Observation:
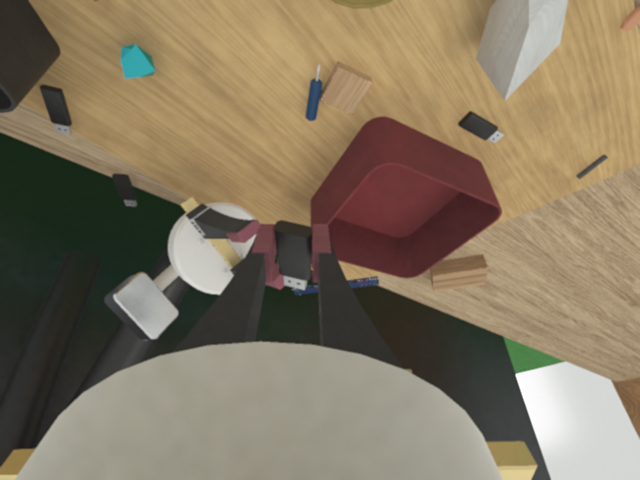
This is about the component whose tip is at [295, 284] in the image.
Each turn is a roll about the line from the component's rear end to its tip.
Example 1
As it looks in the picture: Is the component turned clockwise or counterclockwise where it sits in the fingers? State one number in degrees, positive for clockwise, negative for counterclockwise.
16
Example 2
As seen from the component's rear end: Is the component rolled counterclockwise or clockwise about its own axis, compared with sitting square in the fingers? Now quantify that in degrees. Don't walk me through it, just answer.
Clockwise, 16 degrees
